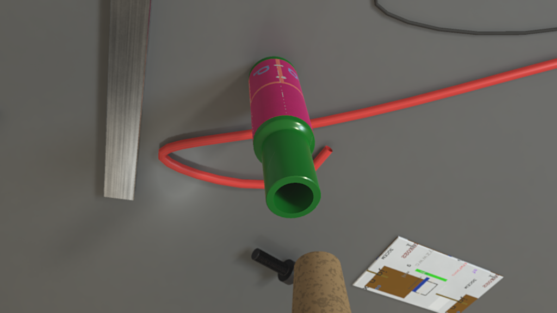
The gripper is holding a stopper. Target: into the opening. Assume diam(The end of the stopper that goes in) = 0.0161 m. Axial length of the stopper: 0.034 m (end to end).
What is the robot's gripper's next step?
Tilt the stopper's rear end 5° right, pivoting on its tip. Move the stopper 3.8 mm left and 15.8 mm away from the camera. Then guide it straight in.
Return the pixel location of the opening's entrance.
[293, 198]
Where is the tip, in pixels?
[317, 267]
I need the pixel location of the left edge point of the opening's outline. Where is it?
[273, 202]
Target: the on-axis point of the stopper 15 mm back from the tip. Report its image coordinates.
[320, 310]
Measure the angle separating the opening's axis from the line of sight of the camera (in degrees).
41°
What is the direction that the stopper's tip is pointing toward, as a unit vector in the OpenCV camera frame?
[0.00, -0.58, 0.81]
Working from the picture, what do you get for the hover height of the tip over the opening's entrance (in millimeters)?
50.4 mm
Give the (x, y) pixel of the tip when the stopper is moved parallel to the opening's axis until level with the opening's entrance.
[297, 166]
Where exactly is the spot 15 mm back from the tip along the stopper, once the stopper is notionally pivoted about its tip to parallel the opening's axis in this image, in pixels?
[326, 310]
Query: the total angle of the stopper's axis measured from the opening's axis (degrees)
5°
